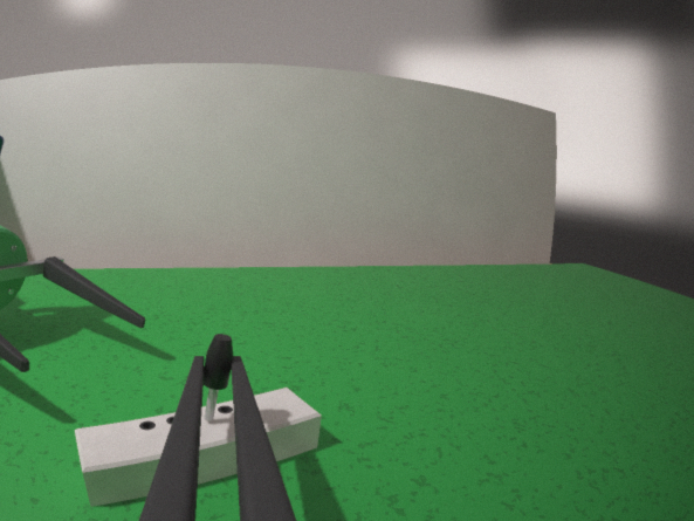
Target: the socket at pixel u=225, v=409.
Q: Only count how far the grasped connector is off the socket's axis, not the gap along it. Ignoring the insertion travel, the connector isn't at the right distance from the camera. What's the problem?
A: It's too close to the camera.
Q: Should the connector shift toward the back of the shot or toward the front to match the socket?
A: Toward the back
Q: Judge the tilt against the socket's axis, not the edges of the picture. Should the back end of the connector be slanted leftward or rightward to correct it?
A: It should be slanted leftward.
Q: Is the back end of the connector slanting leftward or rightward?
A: It slants rightward.
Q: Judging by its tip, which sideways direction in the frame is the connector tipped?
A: Left
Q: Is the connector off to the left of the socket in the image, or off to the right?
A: It's off to the left.
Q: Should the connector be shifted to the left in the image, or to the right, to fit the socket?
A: It should be shifted to the right.
